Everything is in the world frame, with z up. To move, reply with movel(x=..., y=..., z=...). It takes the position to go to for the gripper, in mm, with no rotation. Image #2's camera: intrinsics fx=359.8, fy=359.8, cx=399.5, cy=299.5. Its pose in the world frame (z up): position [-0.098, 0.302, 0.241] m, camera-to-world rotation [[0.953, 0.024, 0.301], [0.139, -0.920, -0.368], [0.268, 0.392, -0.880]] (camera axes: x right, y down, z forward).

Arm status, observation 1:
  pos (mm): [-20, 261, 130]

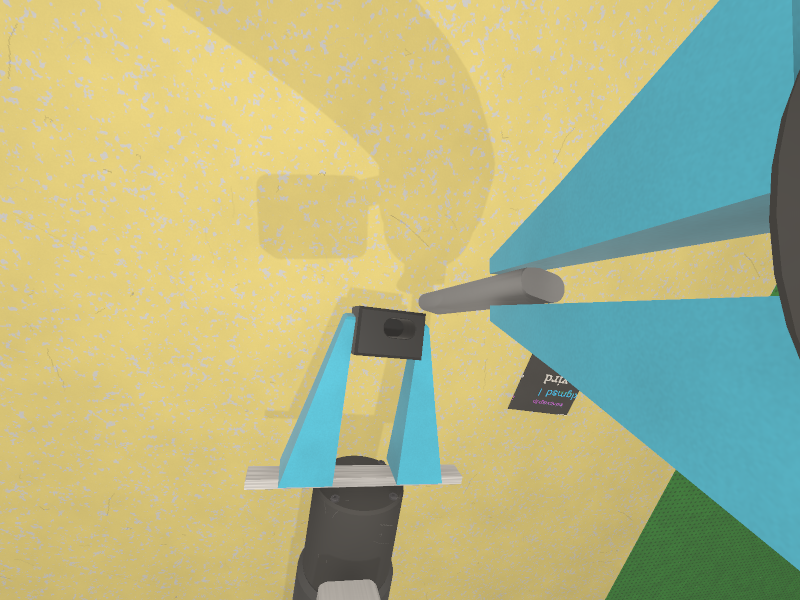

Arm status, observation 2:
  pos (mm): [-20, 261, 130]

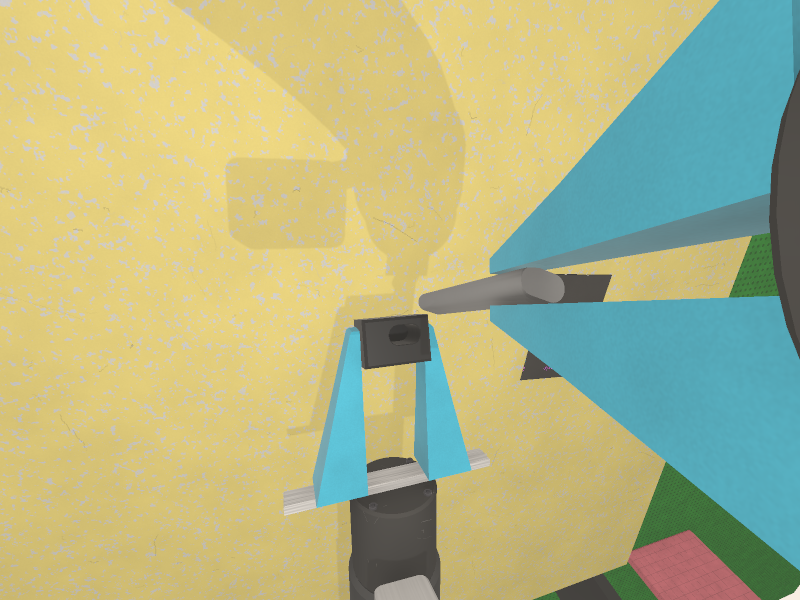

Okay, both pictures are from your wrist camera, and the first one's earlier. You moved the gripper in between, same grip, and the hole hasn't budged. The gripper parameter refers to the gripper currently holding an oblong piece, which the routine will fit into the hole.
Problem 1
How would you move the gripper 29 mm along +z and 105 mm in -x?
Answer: movel(x=-125, y=261, z=159)
